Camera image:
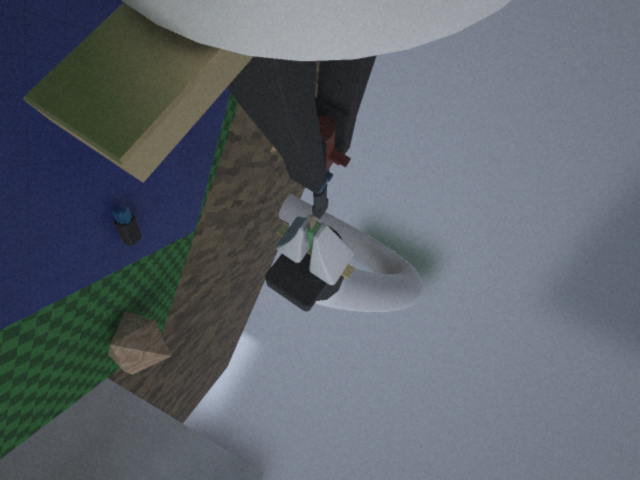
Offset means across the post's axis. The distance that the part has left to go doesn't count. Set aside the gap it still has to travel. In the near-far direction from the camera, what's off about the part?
It's too far from the camera.

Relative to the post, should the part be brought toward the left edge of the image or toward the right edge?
It should be brought toward the left edge.

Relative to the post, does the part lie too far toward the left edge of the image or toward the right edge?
It lies too far toward the right edge.

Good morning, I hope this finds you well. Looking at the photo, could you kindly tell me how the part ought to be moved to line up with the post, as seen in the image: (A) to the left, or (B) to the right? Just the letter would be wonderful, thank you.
A
